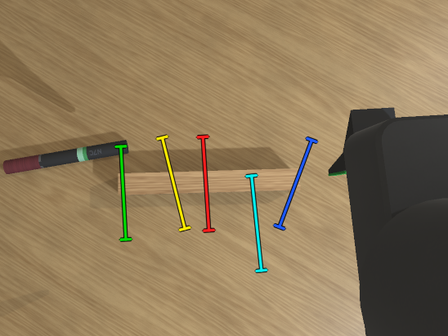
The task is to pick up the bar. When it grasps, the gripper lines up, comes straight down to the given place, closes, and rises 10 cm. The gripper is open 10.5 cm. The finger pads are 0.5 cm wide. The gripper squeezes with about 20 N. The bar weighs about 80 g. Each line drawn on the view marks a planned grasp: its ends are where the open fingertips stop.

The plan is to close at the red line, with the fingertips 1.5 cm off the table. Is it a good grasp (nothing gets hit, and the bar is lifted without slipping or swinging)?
Yes.
